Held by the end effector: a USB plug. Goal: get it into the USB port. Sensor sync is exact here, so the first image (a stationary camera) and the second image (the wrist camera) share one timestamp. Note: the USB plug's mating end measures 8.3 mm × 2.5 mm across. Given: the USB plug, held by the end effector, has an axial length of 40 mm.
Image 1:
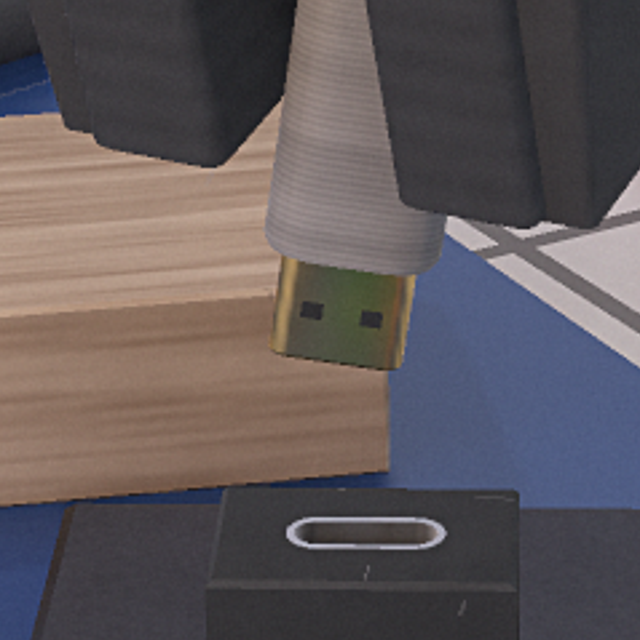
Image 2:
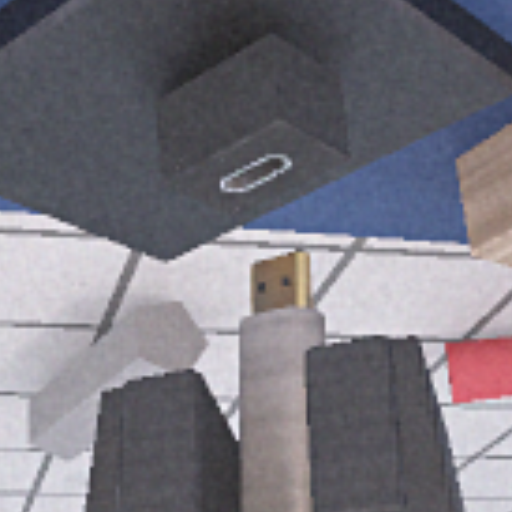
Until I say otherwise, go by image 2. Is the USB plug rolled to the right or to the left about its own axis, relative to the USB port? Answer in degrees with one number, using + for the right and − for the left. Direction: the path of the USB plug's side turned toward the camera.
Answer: -1
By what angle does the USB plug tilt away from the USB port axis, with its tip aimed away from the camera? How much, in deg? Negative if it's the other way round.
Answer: -9
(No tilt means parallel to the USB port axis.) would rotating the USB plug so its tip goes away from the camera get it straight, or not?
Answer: yes
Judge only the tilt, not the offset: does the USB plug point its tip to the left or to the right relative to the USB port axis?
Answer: right
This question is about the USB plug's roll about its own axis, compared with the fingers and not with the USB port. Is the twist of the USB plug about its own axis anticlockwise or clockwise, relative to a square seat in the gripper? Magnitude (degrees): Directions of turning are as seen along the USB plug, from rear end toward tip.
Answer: anticlockwise, 27°
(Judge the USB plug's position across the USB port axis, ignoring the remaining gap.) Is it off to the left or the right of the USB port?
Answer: right
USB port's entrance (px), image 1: x=365, y=533
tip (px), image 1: x=334, y=358
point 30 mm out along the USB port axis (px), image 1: x=359, y=86
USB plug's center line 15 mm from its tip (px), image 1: x=370, y=128
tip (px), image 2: x=280, y=258
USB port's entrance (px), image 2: x=254, y=173
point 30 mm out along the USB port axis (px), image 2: x=276, y=410
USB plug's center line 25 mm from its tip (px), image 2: x=284, y=474
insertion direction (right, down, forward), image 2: [-0.05, -0.92, 0.39]
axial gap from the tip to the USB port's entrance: 12 mm
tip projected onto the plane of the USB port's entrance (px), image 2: x=271, y=170
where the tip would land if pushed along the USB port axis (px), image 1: x=337, y=526
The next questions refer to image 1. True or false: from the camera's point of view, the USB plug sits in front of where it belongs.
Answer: False
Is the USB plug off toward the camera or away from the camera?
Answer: away from the camera
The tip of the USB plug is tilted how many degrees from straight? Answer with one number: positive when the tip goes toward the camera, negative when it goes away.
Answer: +4°
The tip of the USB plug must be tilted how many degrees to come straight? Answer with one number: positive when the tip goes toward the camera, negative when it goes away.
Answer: -4°
